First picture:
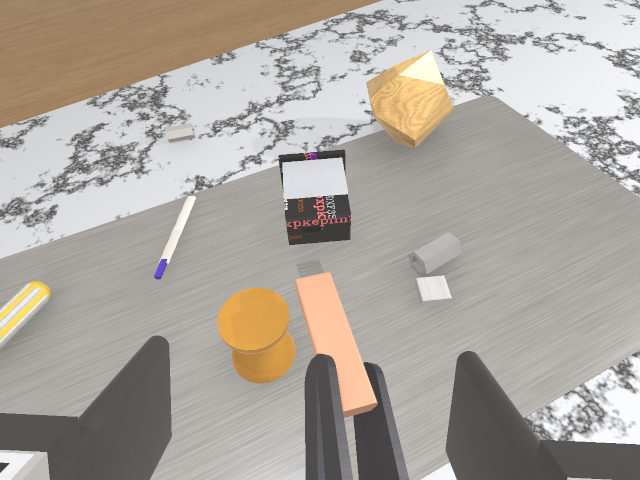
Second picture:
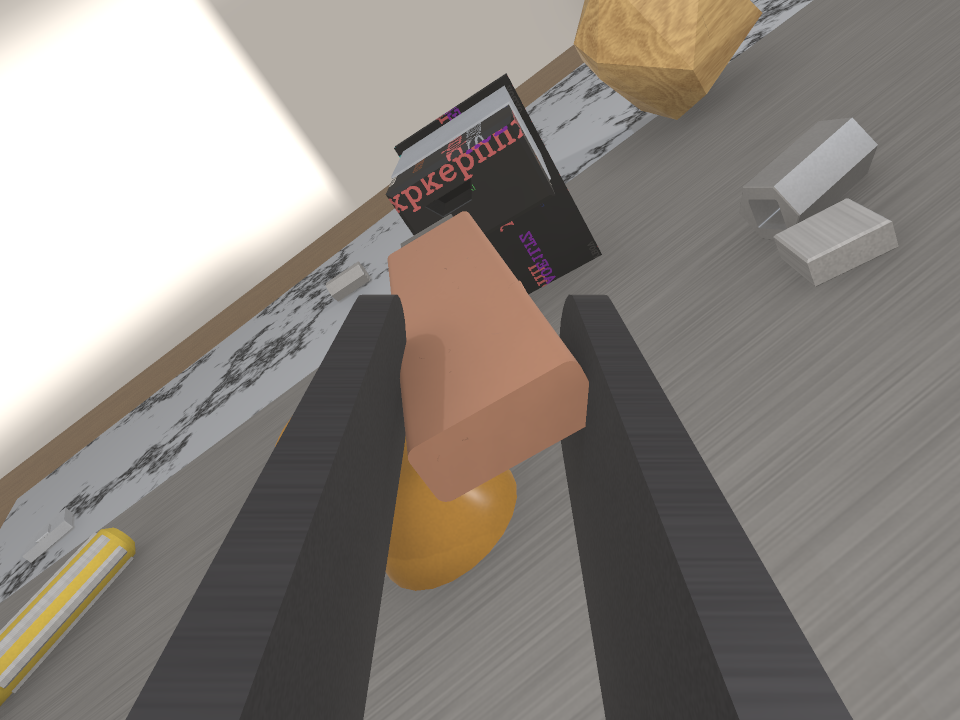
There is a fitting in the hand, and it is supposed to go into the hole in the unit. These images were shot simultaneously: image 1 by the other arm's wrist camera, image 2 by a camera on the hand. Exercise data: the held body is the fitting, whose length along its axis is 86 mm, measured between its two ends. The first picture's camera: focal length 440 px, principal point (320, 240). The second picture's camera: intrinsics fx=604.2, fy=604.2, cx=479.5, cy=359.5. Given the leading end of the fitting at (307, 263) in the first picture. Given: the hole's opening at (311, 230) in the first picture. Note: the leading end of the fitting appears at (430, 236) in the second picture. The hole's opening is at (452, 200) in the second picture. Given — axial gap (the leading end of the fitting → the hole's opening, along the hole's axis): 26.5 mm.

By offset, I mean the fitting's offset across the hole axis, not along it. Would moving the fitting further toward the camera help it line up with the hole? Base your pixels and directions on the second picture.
Yes

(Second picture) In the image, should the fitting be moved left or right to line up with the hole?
Right

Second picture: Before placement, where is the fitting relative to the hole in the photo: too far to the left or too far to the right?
It's too far to the left.

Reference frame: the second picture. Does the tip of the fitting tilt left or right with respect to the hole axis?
Left

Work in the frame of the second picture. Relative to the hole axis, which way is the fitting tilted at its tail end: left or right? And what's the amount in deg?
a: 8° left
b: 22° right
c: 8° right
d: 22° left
c

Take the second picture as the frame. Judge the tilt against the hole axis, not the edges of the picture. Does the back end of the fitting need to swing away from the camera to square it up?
Yes

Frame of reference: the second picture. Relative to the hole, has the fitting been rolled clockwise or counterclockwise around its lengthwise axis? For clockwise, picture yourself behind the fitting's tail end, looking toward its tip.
Clockwise

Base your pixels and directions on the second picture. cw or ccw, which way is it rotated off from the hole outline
cw
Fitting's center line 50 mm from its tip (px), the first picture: (332, 340)
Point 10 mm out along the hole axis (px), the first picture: (312, 242)
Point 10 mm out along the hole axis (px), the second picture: (451, 212)
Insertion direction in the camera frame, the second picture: [0.00, -0.52, 0.86]
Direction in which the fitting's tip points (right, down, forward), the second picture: [-0.16, -0.42, 0.89]
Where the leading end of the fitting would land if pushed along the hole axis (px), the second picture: (436, 202)
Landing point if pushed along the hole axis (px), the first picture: (304, 228)
